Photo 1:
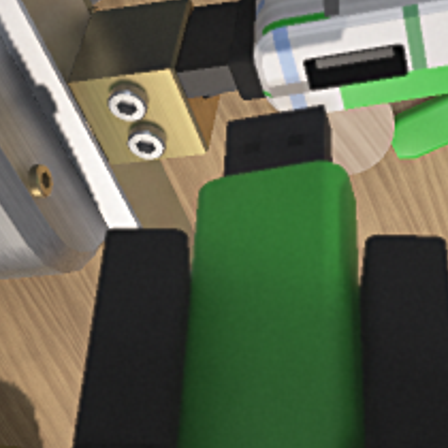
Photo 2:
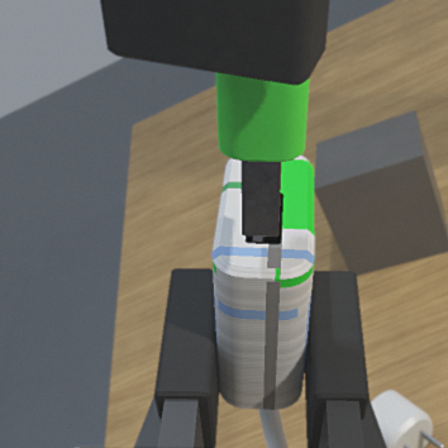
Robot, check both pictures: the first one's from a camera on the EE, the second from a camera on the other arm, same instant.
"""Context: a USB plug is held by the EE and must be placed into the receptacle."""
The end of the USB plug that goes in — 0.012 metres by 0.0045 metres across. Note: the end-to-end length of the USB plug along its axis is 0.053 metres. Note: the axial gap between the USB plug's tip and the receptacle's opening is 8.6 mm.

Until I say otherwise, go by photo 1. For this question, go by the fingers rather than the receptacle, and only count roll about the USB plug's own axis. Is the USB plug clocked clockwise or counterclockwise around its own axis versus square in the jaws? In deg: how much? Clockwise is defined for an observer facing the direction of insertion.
15.3° counterclockwise
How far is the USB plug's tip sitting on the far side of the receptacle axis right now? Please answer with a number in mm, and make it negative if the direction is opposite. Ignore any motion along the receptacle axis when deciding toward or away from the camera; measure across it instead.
1.7
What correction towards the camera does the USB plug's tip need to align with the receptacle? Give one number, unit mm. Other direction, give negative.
1.7
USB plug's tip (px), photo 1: (279, 125)
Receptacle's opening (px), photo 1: (356, 67)
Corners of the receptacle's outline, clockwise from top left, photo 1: (301, 59), (403, 42), (409, 75), (310, 91)
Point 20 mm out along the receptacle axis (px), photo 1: (360, 181)
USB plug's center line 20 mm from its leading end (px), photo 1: (276, 249)
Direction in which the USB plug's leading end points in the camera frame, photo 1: [-0.01, -0.77, 0.63]
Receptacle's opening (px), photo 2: (265, 216)
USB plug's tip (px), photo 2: (261, 208)
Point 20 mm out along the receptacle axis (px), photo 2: (267, 89)
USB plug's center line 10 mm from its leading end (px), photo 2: (262, 138)
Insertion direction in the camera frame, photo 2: [-0.04, 0.71, 0.70]
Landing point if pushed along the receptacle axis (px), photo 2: (260, 259)
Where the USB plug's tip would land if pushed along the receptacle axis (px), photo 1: (280, 79)
